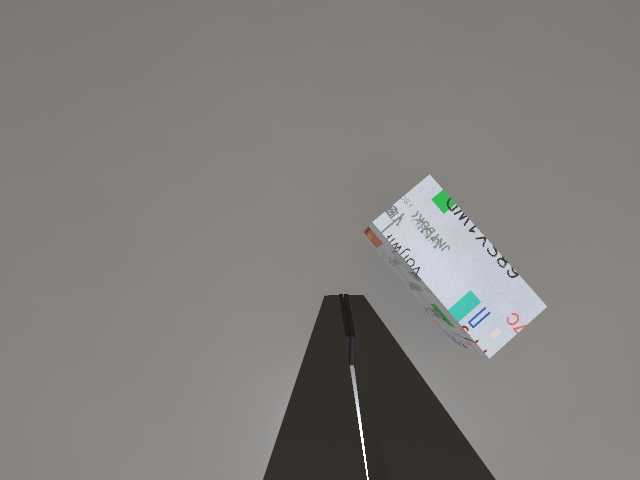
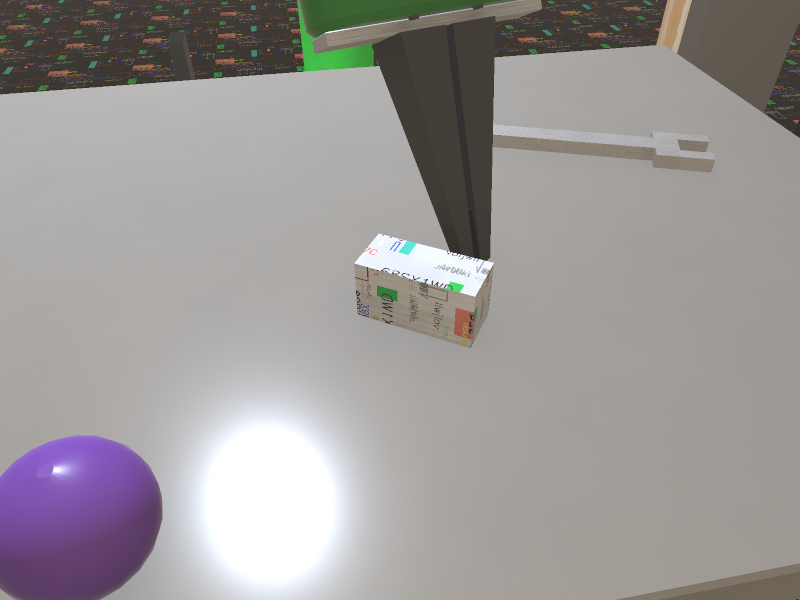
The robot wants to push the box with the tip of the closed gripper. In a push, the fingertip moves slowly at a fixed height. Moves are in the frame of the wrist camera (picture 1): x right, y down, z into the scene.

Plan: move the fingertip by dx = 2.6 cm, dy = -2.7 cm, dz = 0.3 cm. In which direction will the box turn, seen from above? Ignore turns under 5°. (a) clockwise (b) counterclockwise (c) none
a

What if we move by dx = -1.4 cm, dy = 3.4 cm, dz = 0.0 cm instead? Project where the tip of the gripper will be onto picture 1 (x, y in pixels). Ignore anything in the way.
[309, 387]

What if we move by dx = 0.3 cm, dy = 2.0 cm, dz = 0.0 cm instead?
[350, 354]

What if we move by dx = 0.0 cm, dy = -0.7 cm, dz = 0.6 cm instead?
[342, 287]

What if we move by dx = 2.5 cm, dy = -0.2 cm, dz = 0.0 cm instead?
[403, 302]
